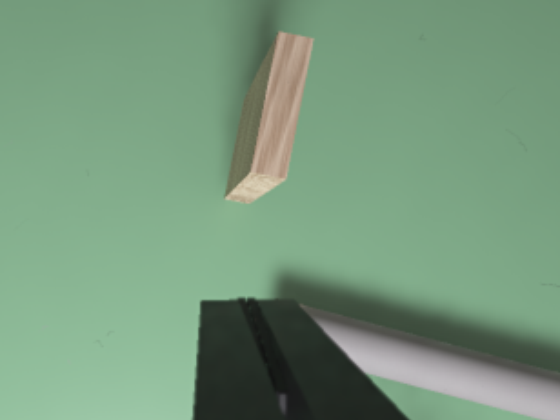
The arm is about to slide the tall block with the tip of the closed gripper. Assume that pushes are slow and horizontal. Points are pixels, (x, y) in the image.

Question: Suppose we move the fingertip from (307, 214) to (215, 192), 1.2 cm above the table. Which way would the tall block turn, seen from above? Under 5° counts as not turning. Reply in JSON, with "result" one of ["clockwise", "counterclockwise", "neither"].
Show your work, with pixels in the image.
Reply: In the image, it goes mostly left.
The center of mass is at (261, 132). Projected to the push's height, it's at (249, 147).
The push's line passes below the center of mass.
Pushing left, below the center of mass, turns it clockwise.
Answer: {"result": "clockwise"}
